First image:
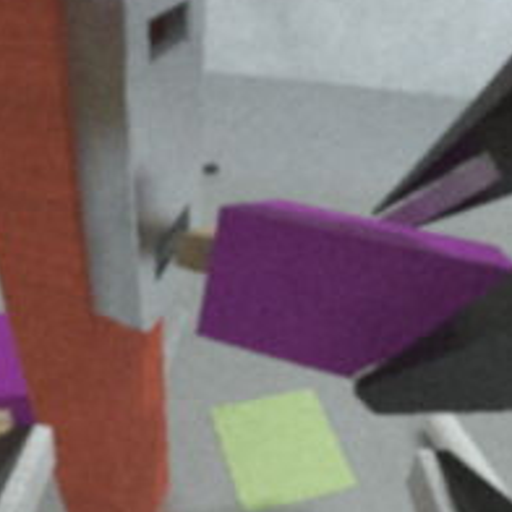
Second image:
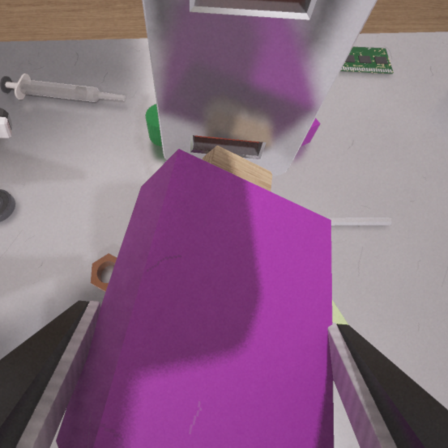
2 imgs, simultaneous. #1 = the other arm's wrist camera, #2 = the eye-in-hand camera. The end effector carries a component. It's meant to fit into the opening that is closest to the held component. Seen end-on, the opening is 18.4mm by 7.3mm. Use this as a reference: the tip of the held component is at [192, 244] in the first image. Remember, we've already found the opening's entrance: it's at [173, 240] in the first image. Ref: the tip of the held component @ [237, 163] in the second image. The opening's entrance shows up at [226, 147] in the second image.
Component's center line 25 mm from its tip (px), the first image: [303, 272]
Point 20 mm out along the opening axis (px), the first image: [265, 259]
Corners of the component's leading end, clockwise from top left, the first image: [179, 233], [209, 227], [204, 255], [173, 264]
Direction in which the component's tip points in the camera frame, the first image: [-0.90, -0.20, 0.38]
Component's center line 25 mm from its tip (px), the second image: [222, 253]
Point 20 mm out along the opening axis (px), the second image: [220, 217]
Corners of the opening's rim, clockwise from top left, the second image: [192, 136], [263, 143], [258, 158], [192, 151]
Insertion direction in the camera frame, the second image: [0.13, -0.85, 0.51]
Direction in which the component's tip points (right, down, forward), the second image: [0.22, -0.82, 0.52]
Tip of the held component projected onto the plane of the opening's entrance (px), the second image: [238, 154]
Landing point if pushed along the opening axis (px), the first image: [179, 242]
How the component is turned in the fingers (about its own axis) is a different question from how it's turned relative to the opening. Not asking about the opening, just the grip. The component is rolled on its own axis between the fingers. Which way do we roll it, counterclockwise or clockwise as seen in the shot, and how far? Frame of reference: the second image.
Counterclockwise, 27°
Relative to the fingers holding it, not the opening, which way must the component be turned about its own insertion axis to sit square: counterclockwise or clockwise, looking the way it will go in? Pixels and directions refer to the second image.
Counterclockwise
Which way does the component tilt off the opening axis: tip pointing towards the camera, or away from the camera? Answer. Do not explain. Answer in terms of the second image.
Away
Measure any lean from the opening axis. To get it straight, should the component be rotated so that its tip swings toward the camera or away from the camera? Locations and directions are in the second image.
Toward the camera
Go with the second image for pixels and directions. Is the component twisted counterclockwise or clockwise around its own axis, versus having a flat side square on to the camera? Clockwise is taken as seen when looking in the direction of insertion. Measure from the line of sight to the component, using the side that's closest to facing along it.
Clockwise
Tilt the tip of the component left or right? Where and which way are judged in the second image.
Left
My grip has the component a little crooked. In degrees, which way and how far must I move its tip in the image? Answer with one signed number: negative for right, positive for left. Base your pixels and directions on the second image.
5°
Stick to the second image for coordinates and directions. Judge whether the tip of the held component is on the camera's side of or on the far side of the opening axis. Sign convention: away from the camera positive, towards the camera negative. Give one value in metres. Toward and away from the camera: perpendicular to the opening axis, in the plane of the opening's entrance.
0.0031
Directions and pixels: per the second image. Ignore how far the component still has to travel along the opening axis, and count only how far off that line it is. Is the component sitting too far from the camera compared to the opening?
Yes
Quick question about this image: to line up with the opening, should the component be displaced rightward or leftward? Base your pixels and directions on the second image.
It should be displaced leftward.
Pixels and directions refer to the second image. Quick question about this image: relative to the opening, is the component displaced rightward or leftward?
It's displaced rightward.
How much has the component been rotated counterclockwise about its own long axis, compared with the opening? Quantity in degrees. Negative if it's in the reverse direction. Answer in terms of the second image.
-27
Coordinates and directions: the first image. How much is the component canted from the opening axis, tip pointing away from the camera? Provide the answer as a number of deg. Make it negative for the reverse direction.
5
